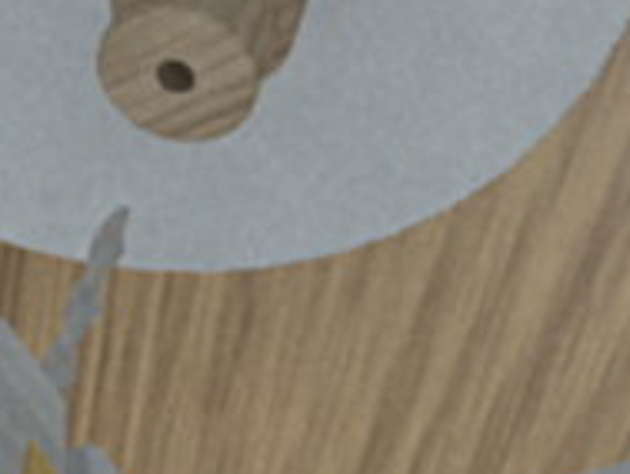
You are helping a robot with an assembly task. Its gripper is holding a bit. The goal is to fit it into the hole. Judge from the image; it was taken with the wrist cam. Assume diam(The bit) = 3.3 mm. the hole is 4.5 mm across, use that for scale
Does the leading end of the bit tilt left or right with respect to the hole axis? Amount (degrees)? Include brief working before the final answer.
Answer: Leading end at (120, 217)
20 mm back along its center line: (62, 360)
If it were straight, that would be at (61, 360)
The difference has a component of 0.1 px right
At about 11.42 px/mm, that's 0.1 / 11.42 = 0.0 mm
Its back end leans asin(0.0 / 20) = 0° that way
Answer: 0°
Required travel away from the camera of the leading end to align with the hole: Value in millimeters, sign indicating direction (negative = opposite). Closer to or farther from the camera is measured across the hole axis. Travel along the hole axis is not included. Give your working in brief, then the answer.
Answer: Leading end at (120, 217), hole at (175, 77)
Gap along the axis ≈ 24.7 mm
Pushed straight in, it lands at (178, 74)
Its miss has a component of 4.0 px towards the camera
Scale that way ≈ 7.25 px/mm
Offset = 4.0 / 7.25 = 0.6 mm
Answer: 0.6
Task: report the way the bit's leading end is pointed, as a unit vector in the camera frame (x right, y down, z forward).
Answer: [0.30, -0.48, 0.82]
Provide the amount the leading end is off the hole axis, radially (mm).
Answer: 0.6 mm
